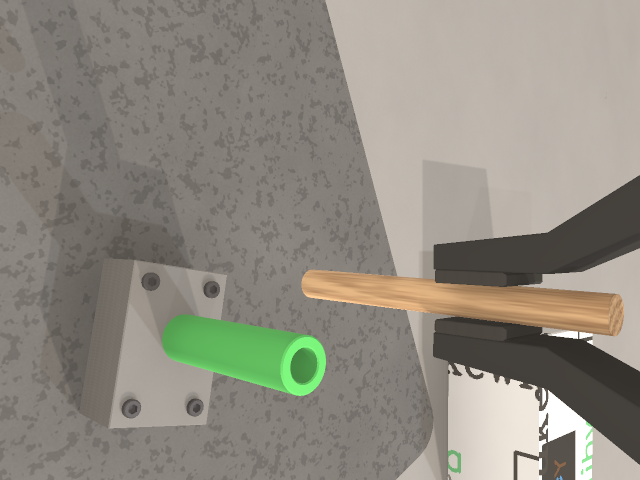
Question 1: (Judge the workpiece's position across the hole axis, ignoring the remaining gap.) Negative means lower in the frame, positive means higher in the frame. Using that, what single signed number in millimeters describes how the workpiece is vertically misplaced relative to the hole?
+19.0 mm

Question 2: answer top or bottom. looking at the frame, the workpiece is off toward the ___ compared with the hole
top

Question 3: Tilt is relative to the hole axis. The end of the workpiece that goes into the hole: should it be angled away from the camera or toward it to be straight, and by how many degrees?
Away from the camera, 2°

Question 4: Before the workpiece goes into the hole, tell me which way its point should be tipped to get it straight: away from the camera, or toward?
Away

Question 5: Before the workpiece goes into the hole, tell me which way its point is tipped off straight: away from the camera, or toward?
Toward
